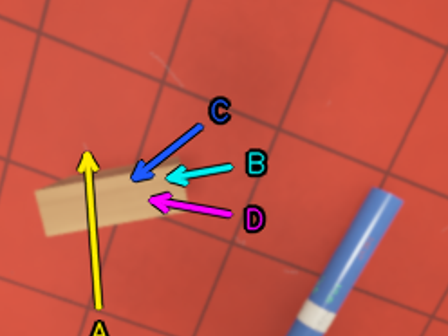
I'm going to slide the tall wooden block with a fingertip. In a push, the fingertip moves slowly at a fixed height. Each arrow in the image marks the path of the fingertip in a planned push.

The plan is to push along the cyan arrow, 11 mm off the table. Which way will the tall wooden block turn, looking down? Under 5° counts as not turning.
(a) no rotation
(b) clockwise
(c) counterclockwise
a
